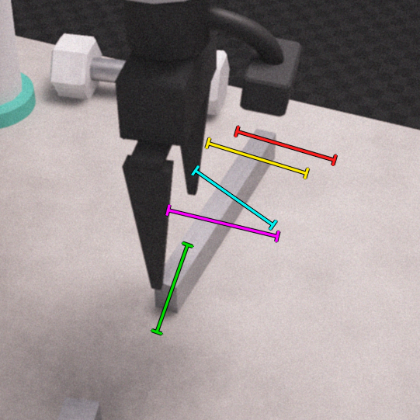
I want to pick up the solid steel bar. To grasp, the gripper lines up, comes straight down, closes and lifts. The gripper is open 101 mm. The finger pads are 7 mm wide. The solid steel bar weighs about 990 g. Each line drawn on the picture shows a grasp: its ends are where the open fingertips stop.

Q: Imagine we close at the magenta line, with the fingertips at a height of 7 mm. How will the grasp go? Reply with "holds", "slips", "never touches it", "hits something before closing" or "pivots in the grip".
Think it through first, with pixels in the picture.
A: Open fingertips: (168, 210) and (277, 236)
Way in: clear.
The fingers overlap it by 22 mm from their tips.
Width at the pads: 19 mm
Once gripped, the pads press on it head-on.
Weight: about 990 g
Center of mass: (220, 213), 4 mm horizontally from the middle of where it's gripped
The pads can hold that.
Answer: holds
